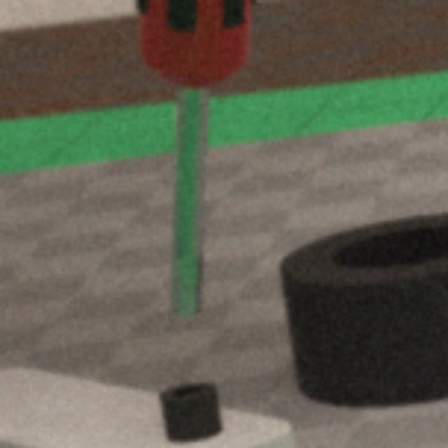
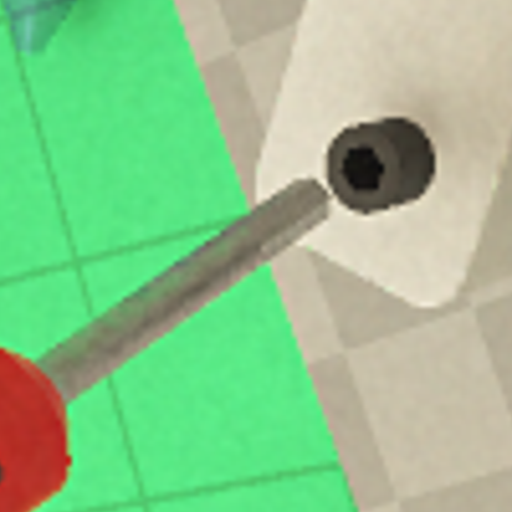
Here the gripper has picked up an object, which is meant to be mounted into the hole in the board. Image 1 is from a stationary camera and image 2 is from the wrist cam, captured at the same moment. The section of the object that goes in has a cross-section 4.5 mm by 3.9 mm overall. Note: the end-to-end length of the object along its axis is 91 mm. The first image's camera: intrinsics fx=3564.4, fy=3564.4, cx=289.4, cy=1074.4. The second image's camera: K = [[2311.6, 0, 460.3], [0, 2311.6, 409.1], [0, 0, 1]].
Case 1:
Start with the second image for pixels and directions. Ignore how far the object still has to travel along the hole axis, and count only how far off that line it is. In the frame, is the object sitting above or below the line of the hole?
Below

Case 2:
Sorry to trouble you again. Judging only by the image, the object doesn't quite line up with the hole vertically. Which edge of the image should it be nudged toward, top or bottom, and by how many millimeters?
Top, 1.2 mm

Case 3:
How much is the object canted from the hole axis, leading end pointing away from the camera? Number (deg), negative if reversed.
-13.0

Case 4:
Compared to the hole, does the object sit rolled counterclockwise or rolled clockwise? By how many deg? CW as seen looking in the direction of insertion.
Can't tell exactly from this view: somewhere between 19.0° clockwise and 11.0° counterclockwise. I'd look again from closer, or from another side.

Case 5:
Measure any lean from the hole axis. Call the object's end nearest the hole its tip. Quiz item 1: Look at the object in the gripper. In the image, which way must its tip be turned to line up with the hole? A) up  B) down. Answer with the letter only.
B

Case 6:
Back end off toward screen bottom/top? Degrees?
Toward screen bottom, 15.1°

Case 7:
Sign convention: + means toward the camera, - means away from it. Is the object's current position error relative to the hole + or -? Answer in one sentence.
The error is +.

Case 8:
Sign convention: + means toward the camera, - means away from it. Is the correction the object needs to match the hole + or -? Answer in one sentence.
The correction is -.
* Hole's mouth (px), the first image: (187, 391)
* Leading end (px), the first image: (185, 311)
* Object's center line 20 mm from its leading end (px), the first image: (190, 184)
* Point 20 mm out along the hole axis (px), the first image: (163, 253)
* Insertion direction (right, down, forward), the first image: [0.16, 0.89, 0.44]
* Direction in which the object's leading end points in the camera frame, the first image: [-0.05, 0.74, 0.67]
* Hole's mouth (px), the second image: (362, 169)
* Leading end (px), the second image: (315, 196)
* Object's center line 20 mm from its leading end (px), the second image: (166, 301)
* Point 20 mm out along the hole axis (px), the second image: (239, 201)
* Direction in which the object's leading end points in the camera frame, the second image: [0.58, -0.50, 0.65]
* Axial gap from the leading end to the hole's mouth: 11.1 mm
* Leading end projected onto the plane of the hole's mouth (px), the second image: (380, 178)
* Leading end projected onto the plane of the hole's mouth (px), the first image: (198, 387)

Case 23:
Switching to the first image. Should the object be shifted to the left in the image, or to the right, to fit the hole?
It should be shifted to the left.

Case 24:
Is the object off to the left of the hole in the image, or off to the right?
It's off to the right.
